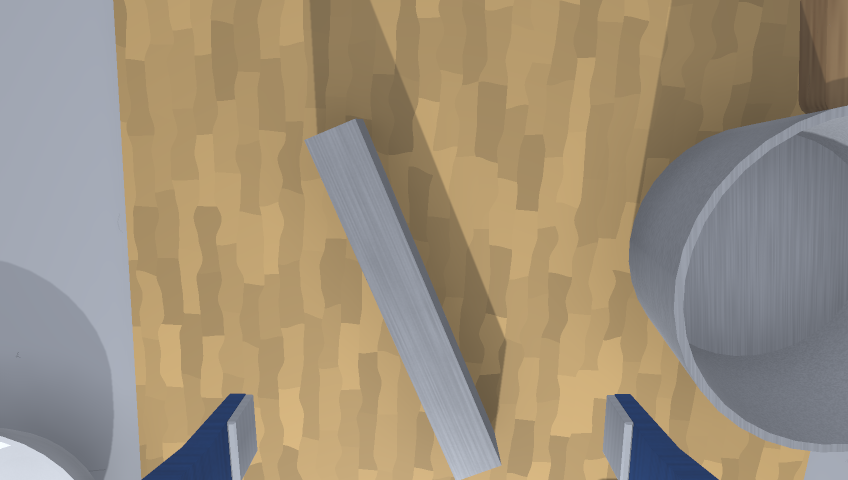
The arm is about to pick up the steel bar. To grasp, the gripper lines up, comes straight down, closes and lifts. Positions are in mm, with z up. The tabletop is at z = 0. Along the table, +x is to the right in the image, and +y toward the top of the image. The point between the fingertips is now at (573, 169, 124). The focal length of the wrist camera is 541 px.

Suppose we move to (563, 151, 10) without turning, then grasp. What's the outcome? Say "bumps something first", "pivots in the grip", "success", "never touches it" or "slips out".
pivots in the grip

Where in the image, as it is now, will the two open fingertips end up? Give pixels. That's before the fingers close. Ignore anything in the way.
(311, 331) and (509, 331)

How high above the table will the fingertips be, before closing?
10 mm

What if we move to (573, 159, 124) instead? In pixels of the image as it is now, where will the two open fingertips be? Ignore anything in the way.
(258, 454) and (601, 455)

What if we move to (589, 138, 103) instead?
(329, 474) and (626, 475)
